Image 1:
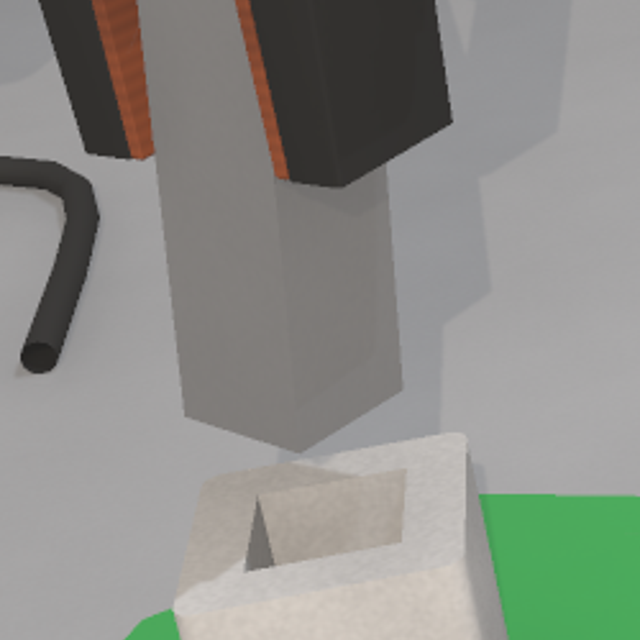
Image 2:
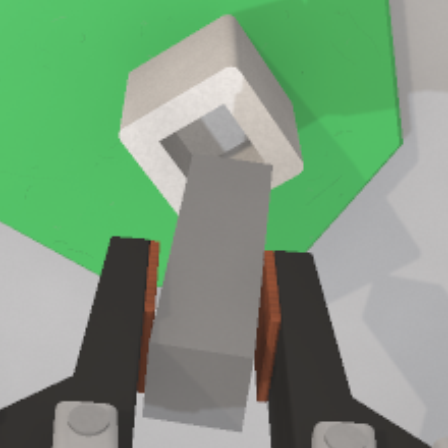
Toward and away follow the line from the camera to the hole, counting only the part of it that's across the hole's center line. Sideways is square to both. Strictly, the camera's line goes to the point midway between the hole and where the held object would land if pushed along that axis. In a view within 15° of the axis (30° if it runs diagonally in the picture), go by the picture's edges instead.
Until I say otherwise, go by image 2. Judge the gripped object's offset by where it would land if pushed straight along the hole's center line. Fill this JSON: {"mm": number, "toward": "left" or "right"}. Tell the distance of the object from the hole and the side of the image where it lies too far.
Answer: {"mm": 2.7, "toward": "right"}

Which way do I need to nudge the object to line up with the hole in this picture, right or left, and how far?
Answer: Left, 2.7 mm

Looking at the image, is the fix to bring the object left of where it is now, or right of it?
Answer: The fix is to bring it left.

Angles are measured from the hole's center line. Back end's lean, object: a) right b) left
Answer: b

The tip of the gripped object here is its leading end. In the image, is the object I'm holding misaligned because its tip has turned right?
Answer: Yes

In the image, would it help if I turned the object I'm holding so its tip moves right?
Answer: No

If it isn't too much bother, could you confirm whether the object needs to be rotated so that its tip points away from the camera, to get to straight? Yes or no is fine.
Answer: Yes

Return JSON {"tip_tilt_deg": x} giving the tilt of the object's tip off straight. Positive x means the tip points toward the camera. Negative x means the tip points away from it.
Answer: {"tip_tilt_deg": 3}

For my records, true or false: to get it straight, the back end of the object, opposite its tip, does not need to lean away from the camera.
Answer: True

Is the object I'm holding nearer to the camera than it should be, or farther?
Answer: It's farther than it should be.
